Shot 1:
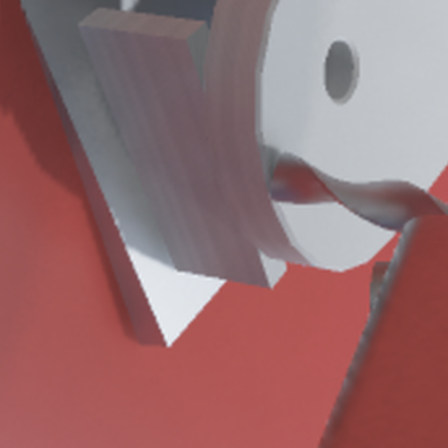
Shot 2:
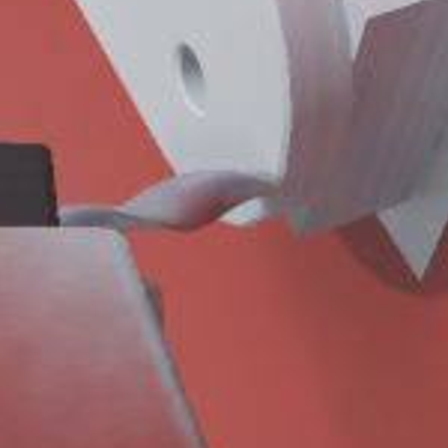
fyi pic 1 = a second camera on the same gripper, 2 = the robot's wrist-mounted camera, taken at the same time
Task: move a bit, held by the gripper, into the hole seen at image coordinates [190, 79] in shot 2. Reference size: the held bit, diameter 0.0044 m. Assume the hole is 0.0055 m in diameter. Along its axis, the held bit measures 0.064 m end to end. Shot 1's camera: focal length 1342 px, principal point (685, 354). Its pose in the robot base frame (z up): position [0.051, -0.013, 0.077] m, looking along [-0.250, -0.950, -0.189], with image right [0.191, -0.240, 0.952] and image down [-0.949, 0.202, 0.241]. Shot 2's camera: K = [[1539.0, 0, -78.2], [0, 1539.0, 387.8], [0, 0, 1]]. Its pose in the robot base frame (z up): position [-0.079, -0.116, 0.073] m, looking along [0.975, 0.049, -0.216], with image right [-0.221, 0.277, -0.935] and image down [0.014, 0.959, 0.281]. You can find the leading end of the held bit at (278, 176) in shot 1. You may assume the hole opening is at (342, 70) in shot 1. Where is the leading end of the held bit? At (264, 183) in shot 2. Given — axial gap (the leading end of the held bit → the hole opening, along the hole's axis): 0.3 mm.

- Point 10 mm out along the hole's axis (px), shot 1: (440, 84)
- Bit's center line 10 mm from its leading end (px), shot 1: (384, 202)
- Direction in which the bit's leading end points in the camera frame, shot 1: [-0.95, -0.25, 0.16]
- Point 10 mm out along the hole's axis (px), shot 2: (78, 116)
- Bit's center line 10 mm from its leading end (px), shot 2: (147, 213)
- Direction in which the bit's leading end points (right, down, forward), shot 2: [0.94, -0.26, 0.23]
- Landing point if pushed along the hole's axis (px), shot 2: (268, 181)
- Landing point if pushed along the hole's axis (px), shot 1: (275, 175)

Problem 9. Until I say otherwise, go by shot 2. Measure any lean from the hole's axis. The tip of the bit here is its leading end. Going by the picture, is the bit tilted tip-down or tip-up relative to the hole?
tip-down

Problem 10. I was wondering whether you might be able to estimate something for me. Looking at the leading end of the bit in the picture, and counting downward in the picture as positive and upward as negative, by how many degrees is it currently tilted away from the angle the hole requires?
+4°

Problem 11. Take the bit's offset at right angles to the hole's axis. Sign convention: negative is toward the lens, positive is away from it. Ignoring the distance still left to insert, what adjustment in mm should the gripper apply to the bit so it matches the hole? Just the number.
9.4

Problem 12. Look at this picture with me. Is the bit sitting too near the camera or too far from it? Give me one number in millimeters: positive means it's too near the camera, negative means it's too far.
+9.4 mm

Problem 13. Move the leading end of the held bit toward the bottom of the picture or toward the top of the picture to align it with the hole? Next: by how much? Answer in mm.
Up, 9.6 mm

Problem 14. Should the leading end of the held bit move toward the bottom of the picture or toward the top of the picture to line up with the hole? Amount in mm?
Up, 9.6 mm

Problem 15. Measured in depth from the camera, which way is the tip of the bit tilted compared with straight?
Away from the camera
